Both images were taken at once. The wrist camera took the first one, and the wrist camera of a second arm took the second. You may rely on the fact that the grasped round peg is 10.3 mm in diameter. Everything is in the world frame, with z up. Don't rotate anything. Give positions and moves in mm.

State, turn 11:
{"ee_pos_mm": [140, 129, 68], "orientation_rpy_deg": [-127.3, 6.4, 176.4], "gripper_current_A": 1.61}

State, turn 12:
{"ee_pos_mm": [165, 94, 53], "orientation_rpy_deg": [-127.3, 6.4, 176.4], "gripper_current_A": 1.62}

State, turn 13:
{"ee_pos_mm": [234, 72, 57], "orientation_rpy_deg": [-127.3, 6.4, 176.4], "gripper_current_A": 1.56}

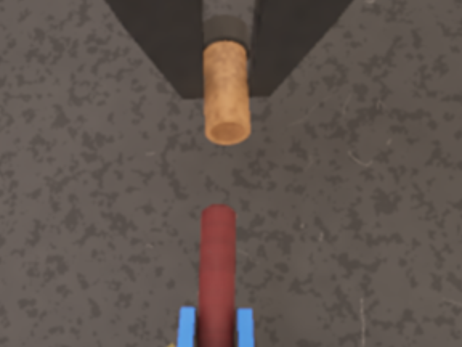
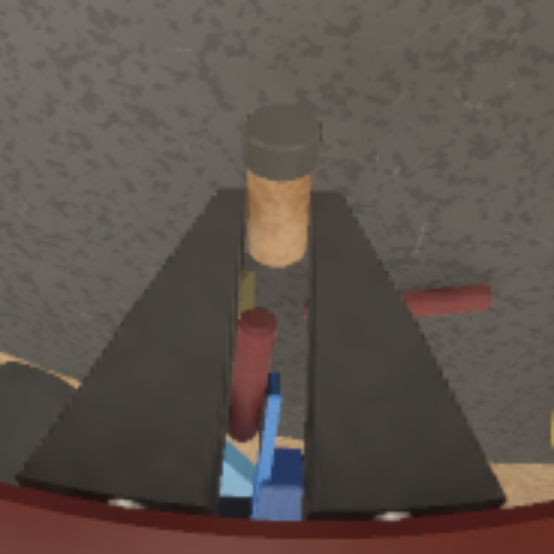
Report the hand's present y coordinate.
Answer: 72
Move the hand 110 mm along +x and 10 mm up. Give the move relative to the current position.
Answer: [110, 0, 10]
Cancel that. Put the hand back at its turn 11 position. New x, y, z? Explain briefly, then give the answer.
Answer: Now at [234, 72, 57]
Move by [-94, 57, 11]
x: 234 - 94 = 140
y: 72 + 57 = 129
z: 57 + 11 = 68
=> [140, 129, 68]
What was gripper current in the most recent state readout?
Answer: 1.56 A
